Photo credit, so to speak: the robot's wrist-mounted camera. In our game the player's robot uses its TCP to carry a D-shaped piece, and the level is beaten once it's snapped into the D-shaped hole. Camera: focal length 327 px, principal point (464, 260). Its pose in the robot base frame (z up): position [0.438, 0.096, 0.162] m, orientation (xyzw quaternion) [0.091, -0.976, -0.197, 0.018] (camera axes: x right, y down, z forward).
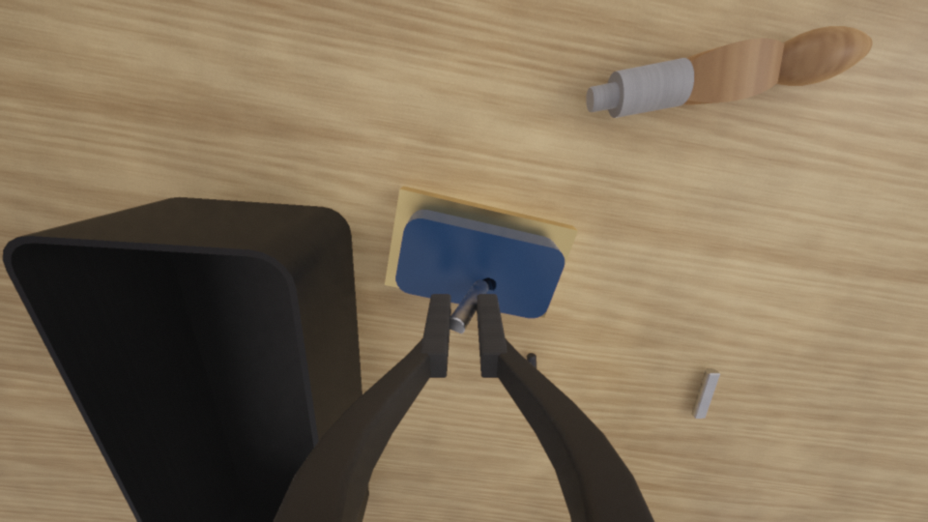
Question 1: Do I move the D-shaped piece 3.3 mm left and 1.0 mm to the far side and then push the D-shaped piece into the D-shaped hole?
No. That move goes the wrong way. Swing the D-shaped piece's tail end 17° right and 5° to the far side, pivoting on its tip. Shift the D-shaped piece 3.3 mm right and 1.0 mm to the far side. Then push it straight in.
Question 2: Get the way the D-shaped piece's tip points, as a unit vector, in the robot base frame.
[-0.31, -0.01, -0.95]
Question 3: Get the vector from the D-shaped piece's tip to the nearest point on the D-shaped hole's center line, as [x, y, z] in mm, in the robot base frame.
[-3.4, -0.1, 0.0]
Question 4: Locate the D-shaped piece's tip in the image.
(481, 286)
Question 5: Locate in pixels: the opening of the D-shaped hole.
(488, 285)
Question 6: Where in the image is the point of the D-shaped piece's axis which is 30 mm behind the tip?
(461, 317)
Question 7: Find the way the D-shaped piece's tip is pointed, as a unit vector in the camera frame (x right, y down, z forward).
[0.30, -0.33, 0.90]
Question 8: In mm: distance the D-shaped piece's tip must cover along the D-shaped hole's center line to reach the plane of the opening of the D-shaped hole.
2.4 mm
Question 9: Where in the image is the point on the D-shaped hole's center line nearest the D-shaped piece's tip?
(488, 287)
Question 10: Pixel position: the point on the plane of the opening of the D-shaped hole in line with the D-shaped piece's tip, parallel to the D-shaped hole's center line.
(480, 284)
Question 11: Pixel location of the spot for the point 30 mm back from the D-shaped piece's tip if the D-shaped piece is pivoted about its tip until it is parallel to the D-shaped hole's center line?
(484, 323)
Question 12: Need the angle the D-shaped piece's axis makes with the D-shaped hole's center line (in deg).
18°
